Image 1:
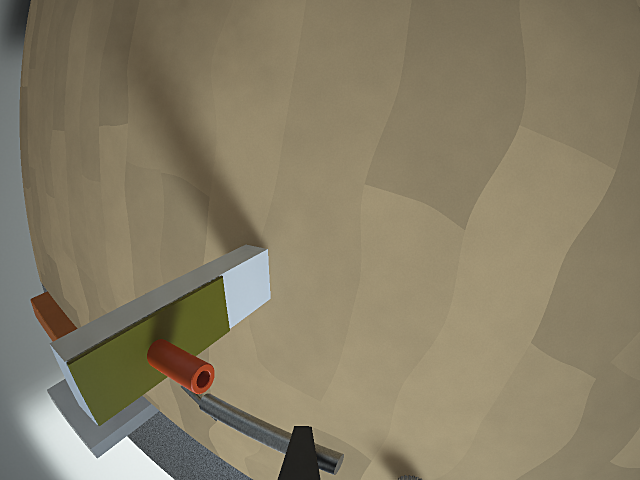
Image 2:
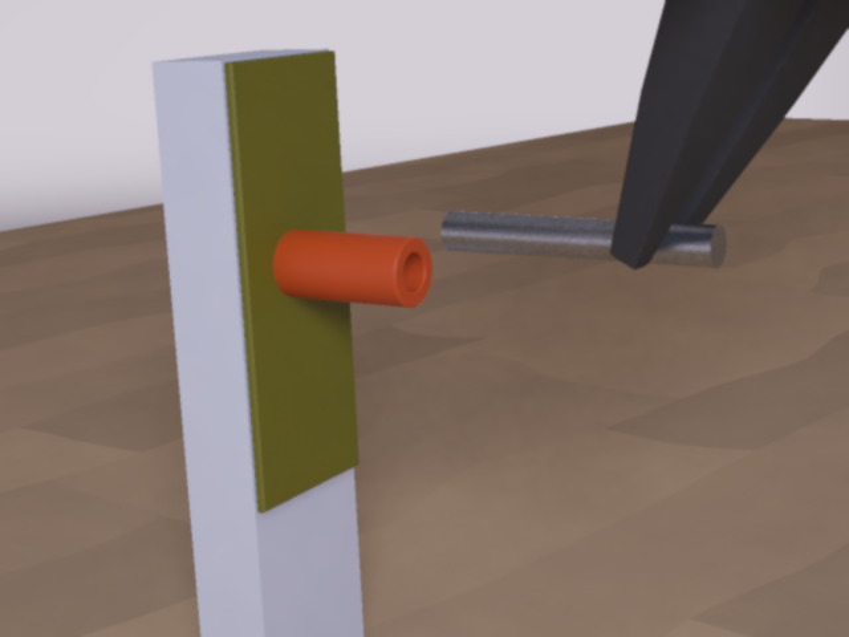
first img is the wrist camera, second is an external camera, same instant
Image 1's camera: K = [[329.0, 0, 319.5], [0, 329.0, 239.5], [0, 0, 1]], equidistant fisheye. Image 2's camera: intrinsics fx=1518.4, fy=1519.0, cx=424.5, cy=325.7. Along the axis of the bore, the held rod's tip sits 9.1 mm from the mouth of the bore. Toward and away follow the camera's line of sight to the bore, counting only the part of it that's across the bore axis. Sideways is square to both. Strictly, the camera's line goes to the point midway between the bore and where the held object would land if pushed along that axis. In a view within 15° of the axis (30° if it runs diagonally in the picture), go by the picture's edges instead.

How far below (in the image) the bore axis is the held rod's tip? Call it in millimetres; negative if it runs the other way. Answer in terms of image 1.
7.6
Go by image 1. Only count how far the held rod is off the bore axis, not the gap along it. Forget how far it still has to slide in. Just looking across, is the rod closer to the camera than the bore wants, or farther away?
closer
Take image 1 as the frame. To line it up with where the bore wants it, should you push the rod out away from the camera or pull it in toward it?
Push out
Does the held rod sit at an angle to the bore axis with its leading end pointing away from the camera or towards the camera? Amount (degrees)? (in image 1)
0°
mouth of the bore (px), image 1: (203, 379)
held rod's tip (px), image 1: (206, 402)
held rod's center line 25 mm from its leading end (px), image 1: (261, 431)
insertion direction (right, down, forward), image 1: [-0.89, -0.15, 0.42]
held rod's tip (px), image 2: (451, 231)
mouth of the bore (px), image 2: (414, 272)
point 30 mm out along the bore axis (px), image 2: (552, 283)
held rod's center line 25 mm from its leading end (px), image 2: (569, 238)
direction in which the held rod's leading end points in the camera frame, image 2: [-0.84, -0.08, 0.53]
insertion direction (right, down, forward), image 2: [-0.84, -0.08, 0.53]
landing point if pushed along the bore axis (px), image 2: (410, 228)
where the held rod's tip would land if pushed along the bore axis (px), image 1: (189, 392)
